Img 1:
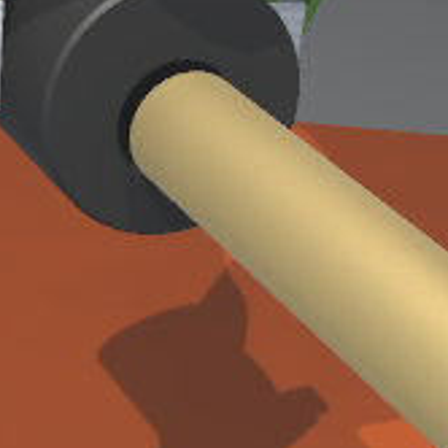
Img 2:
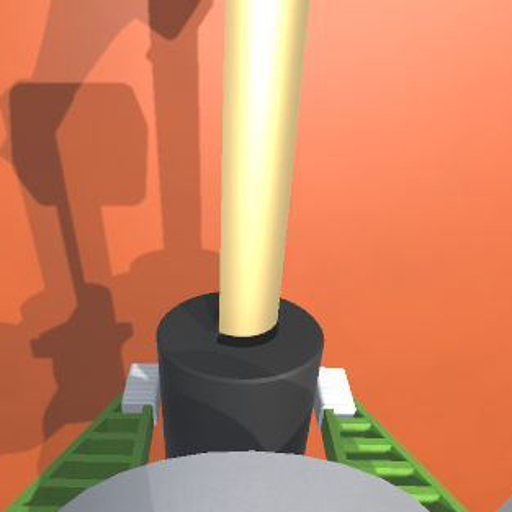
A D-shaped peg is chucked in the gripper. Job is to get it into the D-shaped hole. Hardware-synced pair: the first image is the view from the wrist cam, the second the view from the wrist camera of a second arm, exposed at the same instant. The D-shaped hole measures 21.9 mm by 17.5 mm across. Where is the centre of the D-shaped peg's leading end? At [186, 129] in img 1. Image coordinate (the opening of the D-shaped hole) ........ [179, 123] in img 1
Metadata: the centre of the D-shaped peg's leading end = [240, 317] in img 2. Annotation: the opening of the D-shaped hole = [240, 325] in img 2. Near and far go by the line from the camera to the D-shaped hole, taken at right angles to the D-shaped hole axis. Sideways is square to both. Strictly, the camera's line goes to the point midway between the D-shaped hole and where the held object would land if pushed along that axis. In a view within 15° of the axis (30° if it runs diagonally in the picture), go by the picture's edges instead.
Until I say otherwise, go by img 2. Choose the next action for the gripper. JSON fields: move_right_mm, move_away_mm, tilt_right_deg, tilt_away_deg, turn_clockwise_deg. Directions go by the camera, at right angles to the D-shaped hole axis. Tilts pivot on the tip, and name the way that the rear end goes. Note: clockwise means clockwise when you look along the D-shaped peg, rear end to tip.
{"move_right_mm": 0.0, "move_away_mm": 0.0, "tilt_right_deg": 0, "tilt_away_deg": 0, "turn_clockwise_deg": 0}
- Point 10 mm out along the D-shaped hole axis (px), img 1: [208, 147]
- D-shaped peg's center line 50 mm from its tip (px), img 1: [352, 270]
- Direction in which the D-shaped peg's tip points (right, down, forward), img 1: [-0.61, -0.49, 0.62]
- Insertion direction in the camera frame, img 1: [-0.61, -0.49, 0.62]
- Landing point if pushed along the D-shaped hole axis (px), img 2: [240, 325]
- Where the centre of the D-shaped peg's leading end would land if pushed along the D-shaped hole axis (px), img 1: [179, 123]
